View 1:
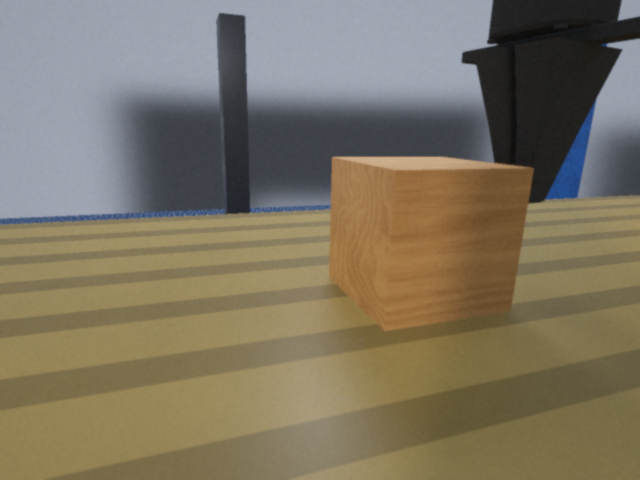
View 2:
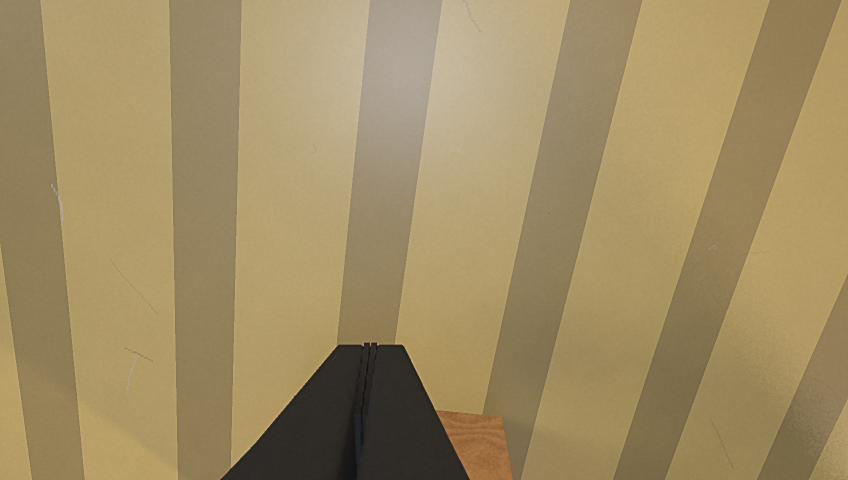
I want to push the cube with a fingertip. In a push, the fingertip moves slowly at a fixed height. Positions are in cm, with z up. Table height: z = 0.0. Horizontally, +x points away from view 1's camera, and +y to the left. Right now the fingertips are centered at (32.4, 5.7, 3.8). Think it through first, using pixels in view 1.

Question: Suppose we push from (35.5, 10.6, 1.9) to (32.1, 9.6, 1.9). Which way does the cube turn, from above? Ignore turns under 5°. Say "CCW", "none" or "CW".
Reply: Center of mass: (416, 230)
Path: (410, 221) to (444, 237)
Looking along the push, its line passes 2.8 cm left of the center of mass.
Pushing on the left turns it clockwise.
Answer: CW
